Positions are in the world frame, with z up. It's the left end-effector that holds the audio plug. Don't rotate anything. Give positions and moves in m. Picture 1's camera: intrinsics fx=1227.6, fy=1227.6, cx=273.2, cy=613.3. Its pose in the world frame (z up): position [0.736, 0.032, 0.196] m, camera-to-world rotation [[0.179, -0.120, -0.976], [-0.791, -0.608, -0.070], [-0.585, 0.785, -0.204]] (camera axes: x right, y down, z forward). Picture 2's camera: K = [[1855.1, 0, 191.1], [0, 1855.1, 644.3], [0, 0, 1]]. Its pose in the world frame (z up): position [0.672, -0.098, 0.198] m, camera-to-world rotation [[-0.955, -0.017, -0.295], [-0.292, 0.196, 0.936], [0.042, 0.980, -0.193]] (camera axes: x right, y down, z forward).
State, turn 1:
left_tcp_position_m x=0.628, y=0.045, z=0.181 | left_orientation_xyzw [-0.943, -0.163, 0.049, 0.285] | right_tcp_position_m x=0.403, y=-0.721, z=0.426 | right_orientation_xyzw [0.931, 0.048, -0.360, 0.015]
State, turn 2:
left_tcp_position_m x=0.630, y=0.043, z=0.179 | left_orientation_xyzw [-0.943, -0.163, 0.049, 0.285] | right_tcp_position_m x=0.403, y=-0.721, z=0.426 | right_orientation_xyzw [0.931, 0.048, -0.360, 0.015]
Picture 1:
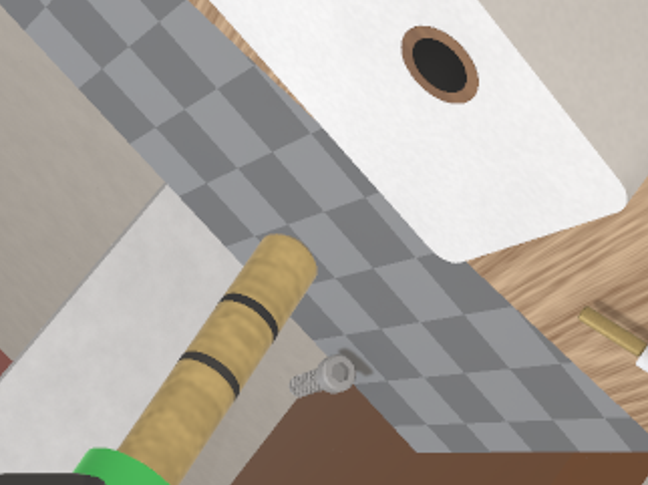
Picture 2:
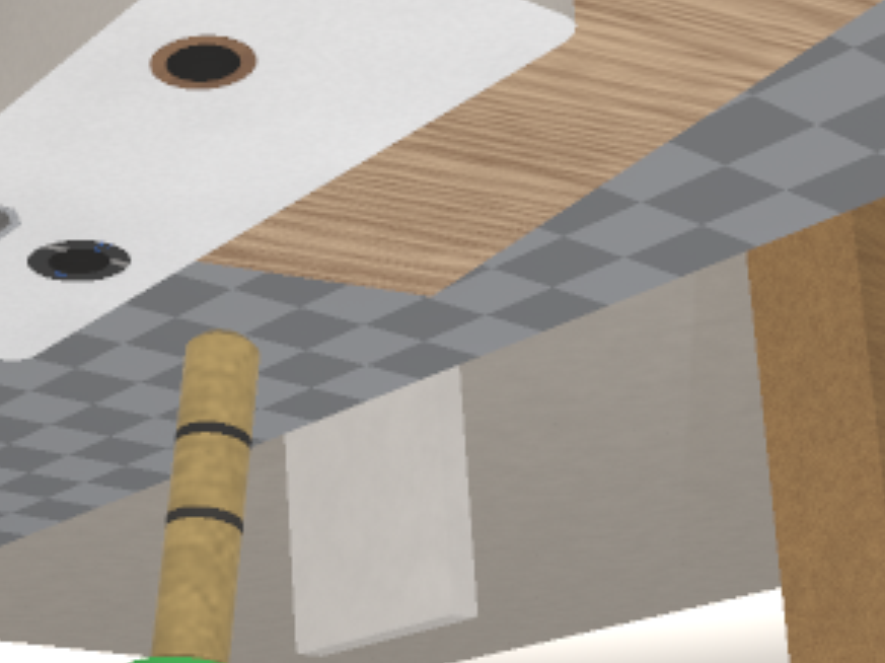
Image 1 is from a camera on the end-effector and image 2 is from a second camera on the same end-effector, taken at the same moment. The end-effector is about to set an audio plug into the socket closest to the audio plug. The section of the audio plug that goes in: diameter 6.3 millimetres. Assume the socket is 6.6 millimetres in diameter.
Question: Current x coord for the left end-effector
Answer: 0.630
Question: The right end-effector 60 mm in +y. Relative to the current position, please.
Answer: x=0.000, y=0.060, z=0.000
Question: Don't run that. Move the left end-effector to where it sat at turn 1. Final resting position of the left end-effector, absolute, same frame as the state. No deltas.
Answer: x=0.628, y=0.045, z=0.181
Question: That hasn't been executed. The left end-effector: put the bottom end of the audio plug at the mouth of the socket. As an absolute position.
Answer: x=0.631, y=0.043, z=0.153
